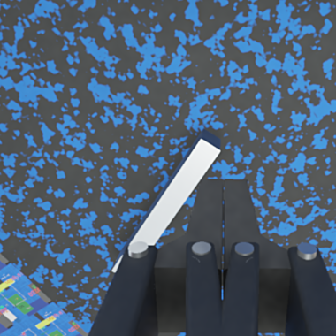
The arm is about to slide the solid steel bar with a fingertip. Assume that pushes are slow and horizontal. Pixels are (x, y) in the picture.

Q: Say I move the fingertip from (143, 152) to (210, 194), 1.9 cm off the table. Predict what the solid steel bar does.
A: It slides, and turns clockwise by about 30° (seen from above).
